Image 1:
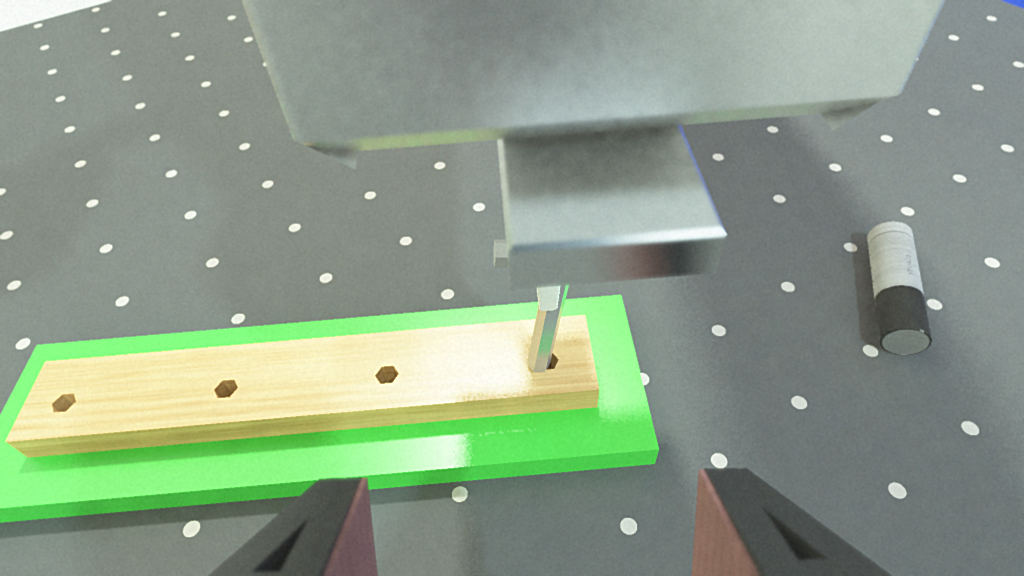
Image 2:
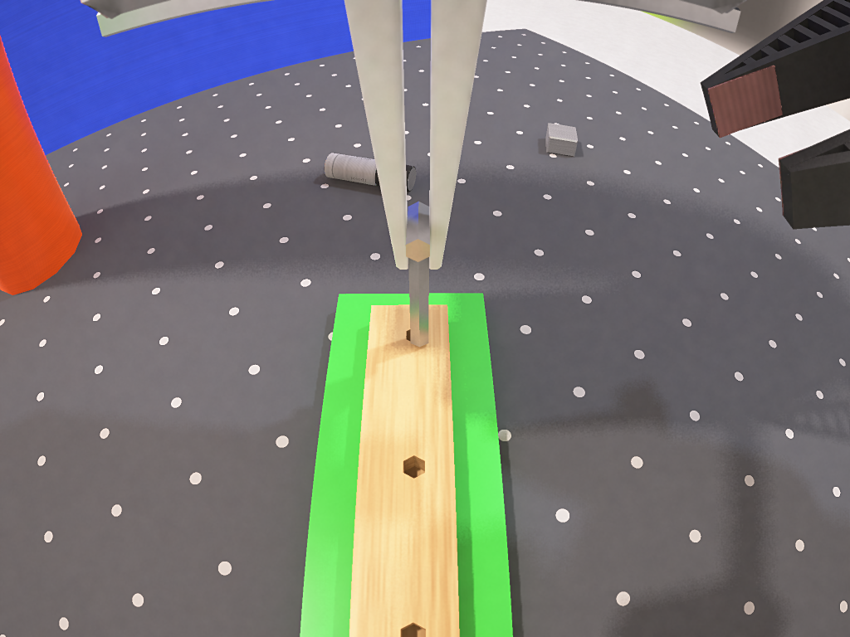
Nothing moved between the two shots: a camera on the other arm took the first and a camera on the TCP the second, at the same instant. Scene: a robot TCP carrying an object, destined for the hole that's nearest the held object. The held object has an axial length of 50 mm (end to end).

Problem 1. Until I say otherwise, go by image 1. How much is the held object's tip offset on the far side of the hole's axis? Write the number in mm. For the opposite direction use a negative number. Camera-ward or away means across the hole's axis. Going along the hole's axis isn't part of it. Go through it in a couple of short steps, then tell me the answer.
Image 1: tip at (538, 364), hole at (546, 360)
Image 2: tip at (419, 340), hole at (415, 335)
Let g be the gap along the axis, d the offset away from image 1's camera, and s the offset to the right in image 1
s ≈ -2.6 mm
In image 1 it looks -1.1 mm out along the axis: 0.56 g + 0.83 d + 0.01 s = -1.1
In image 2 it looks 1.4 mm across the axis (right is positive): -0.99 d + 0.12 s = 1.4
Solving: g = 0.6 mm, d = -1.7 mm
Answer: -1.7
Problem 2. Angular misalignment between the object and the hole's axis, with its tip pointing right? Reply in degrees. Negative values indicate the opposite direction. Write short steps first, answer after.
Tip at (538, 364)
20 mm back along its center line: (547, 323)
If it were straight, that would be at (537, 323)
The difference has a component of 10.2 px right
At about 3.67 px/mm, that's 10.2 / 3.67 = 2.8 mm
Its upper end leans asin(2.8 / 20) = 8° that way, so its tip points left
Answer: -8
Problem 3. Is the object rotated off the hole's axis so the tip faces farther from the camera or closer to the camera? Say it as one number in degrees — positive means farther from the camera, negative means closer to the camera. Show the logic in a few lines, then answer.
If it were straight, the object would be seen about 34° from end-on
It's seen about 35° from end-on
Its upper end leans 35 - 34 = 1° farther from the camera, so its tip points closer to the camera
Answer: -1
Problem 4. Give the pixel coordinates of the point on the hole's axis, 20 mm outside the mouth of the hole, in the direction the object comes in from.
(546, 319)
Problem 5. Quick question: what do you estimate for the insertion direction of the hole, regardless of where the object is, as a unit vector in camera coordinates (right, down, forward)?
[0.05, 0.65, 0.76]
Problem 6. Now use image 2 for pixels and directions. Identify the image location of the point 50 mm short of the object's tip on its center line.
(418, 208)
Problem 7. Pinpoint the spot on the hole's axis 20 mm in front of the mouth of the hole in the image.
(414, 295)
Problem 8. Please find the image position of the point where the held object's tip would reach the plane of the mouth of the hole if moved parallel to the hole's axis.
(419, 341)
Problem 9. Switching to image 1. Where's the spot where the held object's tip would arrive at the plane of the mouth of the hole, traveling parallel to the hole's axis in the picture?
(538, 365)
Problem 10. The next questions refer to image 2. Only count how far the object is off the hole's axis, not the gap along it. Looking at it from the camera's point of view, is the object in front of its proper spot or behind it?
front
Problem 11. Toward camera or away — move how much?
2.8 mm away from the camera.
